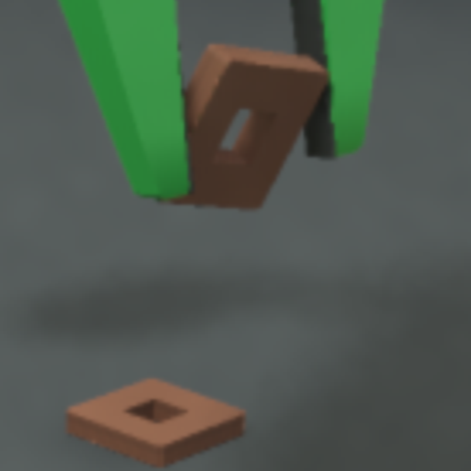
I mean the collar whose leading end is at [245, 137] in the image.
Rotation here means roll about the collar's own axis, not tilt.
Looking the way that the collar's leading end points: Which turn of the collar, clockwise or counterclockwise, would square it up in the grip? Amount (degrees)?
Clockwise, 16.0°
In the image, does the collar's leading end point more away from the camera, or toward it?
Toward
